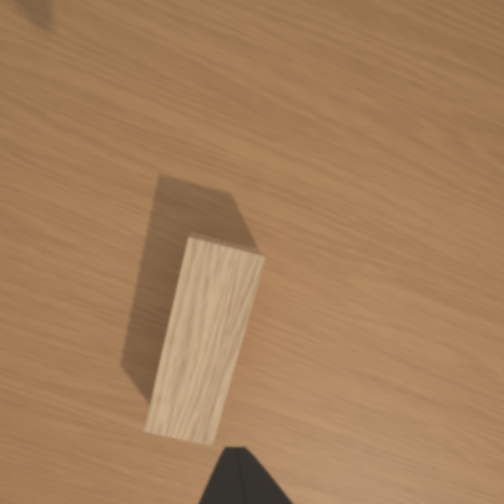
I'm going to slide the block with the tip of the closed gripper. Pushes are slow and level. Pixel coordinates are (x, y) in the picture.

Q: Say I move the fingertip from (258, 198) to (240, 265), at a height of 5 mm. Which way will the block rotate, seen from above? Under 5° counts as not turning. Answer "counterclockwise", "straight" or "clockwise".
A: straight
